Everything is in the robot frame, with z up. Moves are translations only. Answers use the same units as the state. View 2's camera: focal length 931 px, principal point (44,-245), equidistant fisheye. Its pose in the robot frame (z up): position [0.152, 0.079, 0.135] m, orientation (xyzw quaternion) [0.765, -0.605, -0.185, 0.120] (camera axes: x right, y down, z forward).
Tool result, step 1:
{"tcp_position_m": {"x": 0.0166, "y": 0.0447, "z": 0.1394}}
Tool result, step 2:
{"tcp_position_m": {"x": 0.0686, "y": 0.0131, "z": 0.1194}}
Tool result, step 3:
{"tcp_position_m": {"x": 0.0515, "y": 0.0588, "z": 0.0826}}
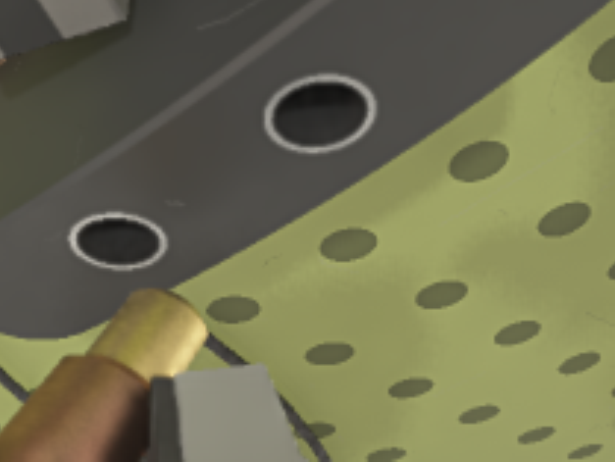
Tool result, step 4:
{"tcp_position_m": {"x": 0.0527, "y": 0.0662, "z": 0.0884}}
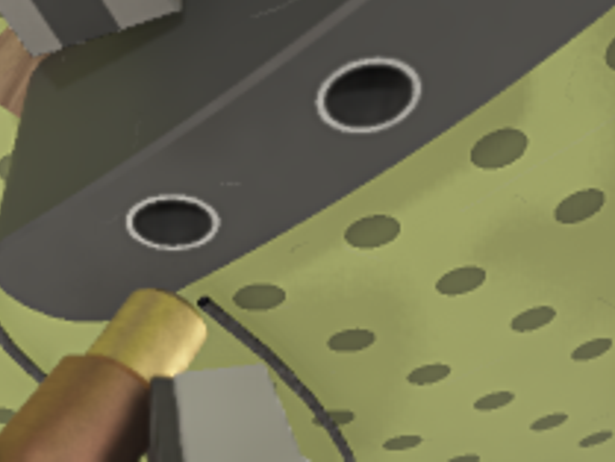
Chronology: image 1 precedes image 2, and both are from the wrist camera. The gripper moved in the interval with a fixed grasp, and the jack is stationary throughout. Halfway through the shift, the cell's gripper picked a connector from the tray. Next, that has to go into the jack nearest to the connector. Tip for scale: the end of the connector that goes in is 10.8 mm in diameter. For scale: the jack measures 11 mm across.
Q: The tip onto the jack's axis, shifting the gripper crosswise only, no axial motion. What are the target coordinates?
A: {"x": 0.0493, "y": 0.0661, "z": 0.0884}
